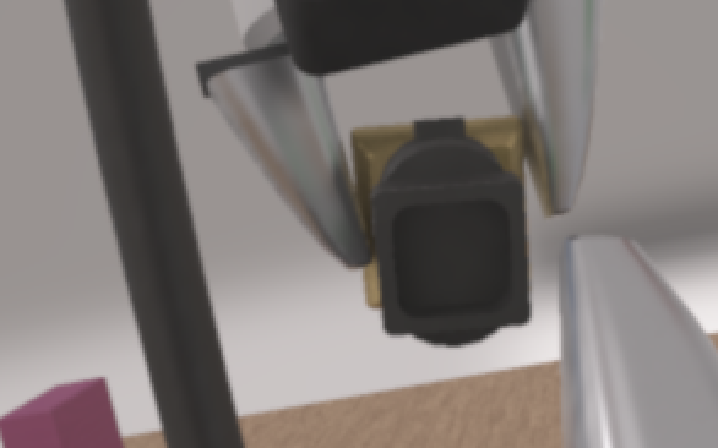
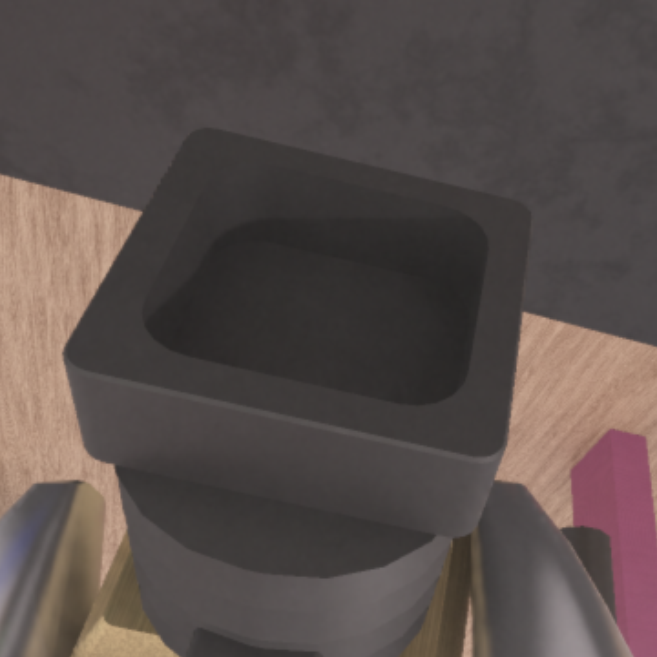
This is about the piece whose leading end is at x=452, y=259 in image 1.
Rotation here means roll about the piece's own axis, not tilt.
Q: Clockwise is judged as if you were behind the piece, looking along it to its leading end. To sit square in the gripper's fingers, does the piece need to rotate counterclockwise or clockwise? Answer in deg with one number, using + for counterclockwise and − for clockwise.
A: -8.1
